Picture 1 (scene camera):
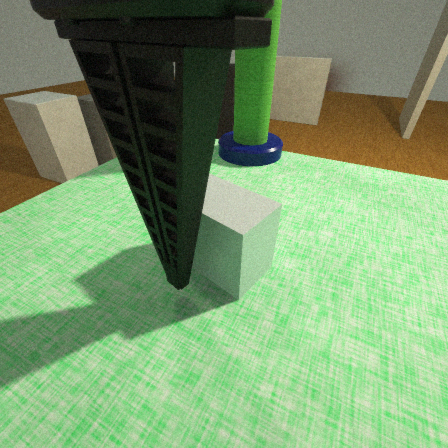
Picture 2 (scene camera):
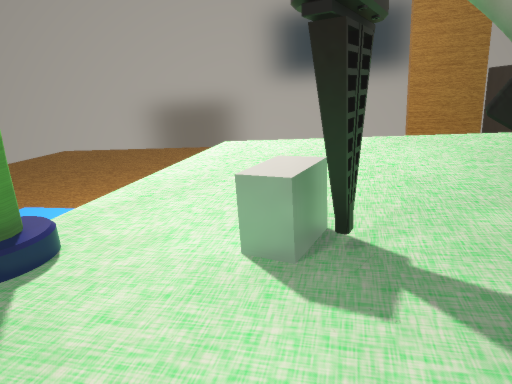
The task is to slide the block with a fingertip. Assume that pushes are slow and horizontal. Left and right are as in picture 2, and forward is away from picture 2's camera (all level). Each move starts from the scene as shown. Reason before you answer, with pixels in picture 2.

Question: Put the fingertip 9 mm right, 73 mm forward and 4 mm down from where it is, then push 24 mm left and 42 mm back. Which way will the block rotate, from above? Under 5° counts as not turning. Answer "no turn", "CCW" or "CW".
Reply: Center of mass: (285, 203)
Path: (335, 201) to (315, 220)
Looking along the push, its line passes 14 mm left of the center of mass.
Pushing on the left turns it clockwise.
Answer: CW

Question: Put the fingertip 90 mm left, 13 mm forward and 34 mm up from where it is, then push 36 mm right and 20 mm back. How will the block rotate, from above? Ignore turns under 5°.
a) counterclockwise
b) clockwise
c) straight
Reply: Center of mass: (285, 203)
Path: (208, 184) to (260, 189)
Looking along the push, its line passes 32 mm right of the center of mass.
Pushing on the right turns it counterclockwise.
Answer: a
